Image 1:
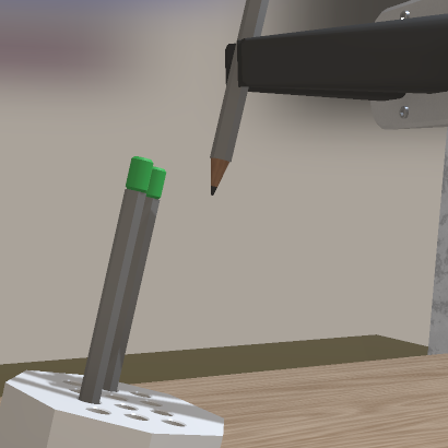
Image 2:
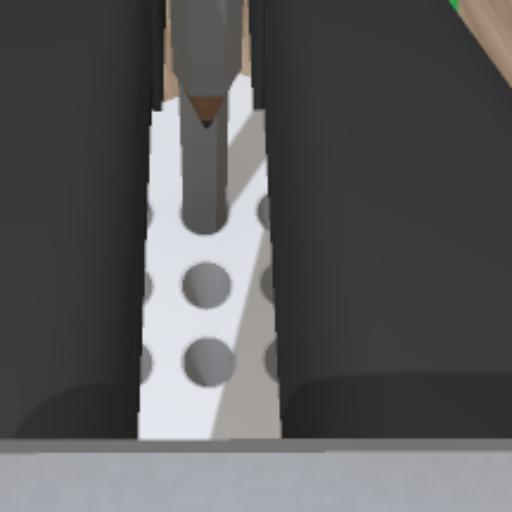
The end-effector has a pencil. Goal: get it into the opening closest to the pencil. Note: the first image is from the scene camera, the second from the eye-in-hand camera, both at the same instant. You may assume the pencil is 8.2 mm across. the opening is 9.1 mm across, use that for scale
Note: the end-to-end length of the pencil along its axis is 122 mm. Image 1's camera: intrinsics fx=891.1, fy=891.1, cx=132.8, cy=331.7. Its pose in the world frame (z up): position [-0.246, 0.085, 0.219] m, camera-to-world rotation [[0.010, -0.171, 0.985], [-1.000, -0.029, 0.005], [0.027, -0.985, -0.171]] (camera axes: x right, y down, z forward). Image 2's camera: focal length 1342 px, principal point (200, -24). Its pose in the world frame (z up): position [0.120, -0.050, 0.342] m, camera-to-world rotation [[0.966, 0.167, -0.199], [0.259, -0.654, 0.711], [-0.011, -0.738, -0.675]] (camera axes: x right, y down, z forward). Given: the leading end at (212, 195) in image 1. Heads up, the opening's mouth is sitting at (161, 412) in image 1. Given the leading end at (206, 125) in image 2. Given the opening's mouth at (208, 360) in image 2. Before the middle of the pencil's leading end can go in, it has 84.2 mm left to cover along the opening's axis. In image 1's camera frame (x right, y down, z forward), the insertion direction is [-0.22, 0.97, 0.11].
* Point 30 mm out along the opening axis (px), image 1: (179, 336)
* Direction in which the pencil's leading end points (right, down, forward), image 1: [-0.22, 0.97, 0.11]
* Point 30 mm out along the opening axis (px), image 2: (208, 293)
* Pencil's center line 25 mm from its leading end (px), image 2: (206, 15)
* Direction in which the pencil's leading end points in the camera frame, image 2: [0.01, 0.59, 0.81]
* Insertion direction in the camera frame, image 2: [0.01, 0.59, 0.81]
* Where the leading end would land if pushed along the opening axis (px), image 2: (208, 361)
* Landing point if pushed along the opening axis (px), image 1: (161, 412)
